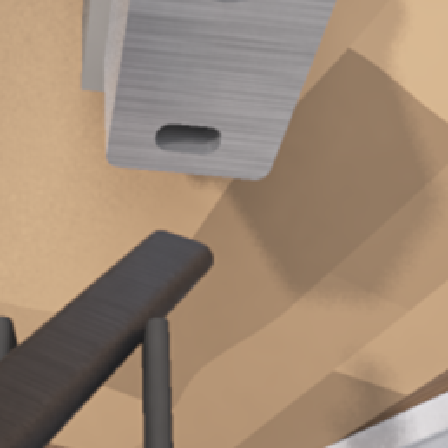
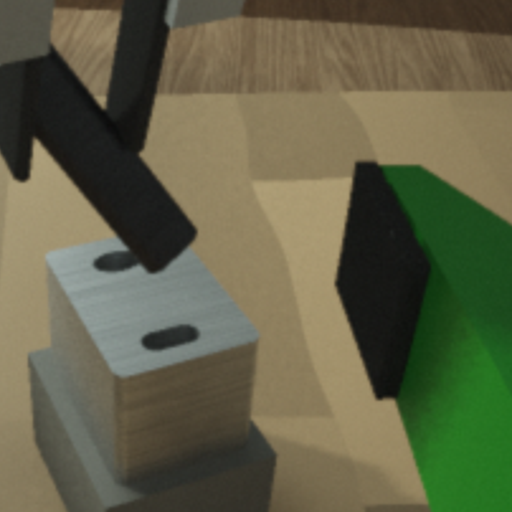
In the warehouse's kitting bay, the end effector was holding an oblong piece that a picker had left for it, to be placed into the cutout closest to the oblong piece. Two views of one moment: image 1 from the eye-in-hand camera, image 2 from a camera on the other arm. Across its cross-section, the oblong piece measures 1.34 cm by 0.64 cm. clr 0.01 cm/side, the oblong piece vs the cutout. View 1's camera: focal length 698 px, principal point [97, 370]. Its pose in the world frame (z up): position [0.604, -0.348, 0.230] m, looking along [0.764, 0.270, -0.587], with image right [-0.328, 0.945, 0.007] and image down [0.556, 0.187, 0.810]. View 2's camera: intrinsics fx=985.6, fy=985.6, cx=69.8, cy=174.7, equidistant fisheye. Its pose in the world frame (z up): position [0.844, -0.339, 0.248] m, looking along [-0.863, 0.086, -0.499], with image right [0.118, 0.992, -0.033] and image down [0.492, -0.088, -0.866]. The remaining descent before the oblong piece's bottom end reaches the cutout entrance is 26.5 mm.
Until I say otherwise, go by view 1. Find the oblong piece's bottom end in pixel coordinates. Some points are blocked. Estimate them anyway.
[181, 249]
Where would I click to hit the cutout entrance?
[188, 139]
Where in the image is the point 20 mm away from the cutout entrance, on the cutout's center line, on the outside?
[197, 205]
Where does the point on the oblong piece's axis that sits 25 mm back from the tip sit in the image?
[119, 309]
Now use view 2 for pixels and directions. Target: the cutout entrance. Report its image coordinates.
[170, 337]
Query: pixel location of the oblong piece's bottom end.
[173, 252]
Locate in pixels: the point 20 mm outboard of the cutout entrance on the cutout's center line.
[173, 263]
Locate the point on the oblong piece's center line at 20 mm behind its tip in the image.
[116, 181]
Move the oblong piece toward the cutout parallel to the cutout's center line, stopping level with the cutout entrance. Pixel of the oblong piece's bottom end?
[170, 354]
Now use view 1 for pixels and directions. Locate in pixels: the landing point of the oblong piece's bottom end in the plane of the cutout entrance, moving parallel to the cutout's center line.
[171, 159]
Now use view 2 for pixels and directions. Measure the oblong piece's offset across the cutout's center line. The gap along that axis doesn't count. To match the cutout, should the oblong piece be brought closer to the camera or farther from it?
Farther
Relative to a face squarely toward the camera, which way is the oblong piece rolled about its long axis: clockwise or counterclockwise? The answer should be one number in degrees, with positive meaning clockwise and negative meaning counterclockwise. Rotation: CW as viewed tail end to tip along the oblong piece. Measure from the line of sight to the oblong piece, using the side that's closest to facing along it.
-9
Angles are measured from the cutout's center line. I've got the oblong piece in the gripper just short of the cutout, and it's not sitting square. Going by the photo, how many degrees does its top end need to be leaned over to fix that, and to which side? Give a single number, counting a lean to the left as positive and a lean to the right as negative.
-35°
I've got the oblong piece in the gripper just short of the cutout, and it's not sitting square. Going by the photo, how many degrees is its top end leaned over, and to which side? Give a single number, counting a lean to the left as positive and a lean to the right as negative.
35°
